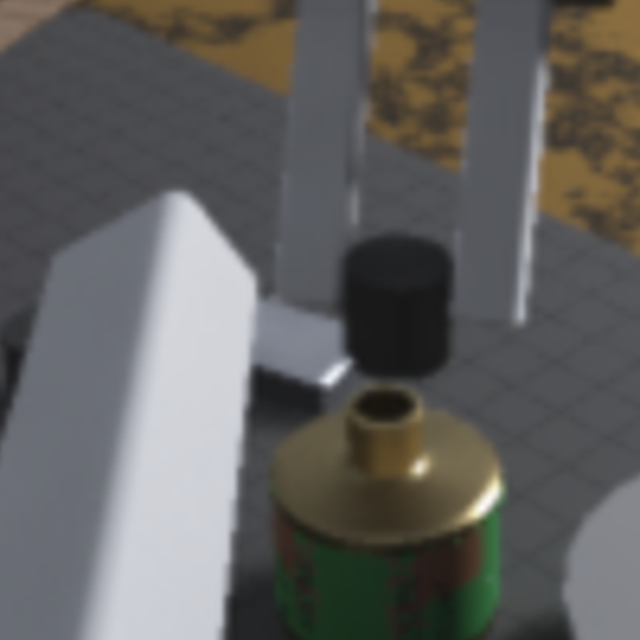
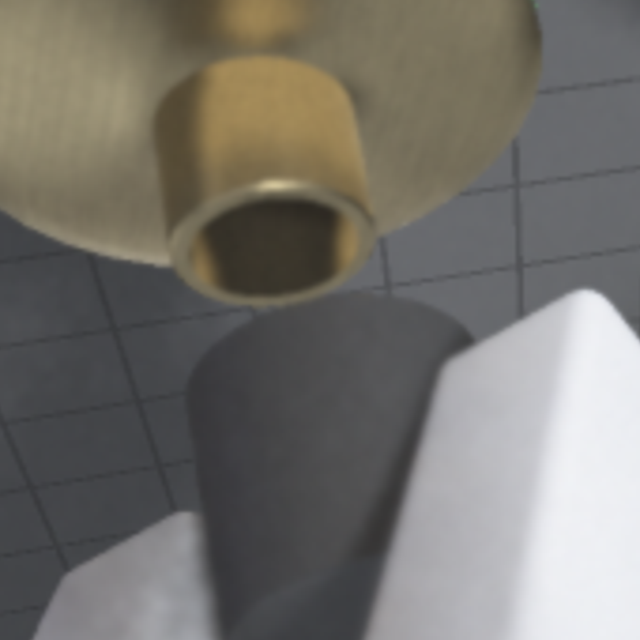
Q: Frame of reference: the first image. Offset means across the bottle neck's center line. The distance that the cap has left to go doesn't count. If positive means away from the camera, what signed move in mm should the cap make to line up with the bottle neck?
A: +1.1 mm
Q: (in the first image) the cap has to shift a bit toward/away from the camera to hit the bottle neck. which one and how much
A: away, 1.1 mm
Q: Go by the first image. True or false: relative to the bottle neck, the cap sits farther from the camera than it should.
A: False
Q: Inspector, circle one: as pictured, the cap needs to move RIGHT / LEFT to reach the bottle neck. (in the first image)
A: Left
